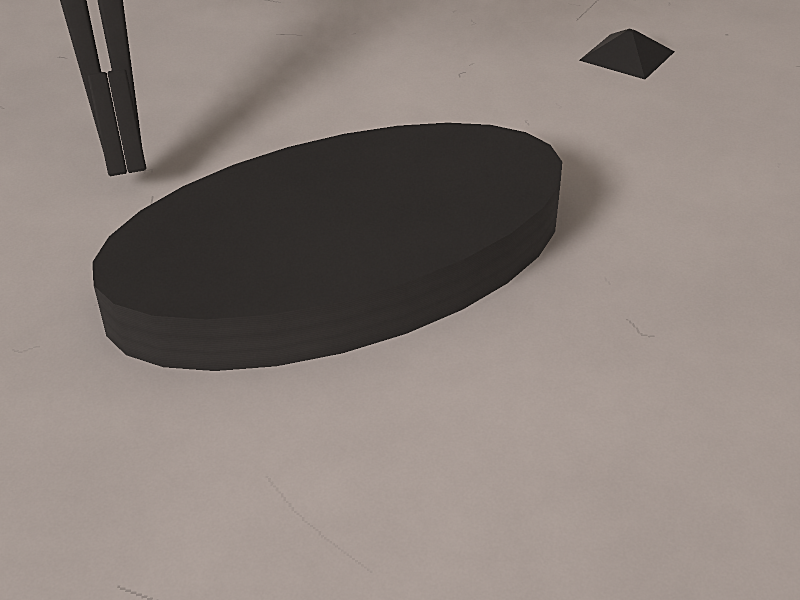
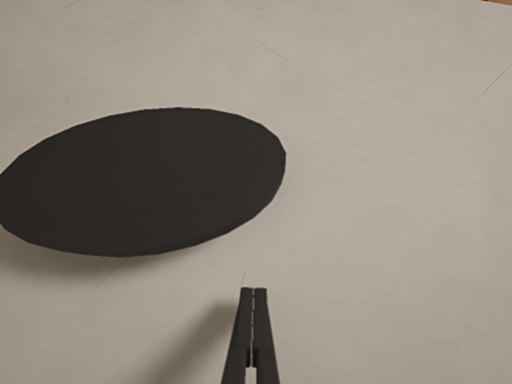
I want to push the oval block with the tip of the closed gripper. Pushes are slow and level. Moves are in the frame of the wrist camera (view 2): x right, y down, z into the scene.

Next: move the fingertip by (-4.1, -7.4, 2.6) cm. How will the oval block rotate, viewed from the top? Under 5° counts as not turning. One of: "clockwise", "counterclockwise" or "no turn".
counterclockwise

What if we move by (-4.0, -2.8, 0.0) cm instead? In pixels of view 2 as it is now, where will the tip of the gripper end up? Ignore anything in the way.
(171, 238)
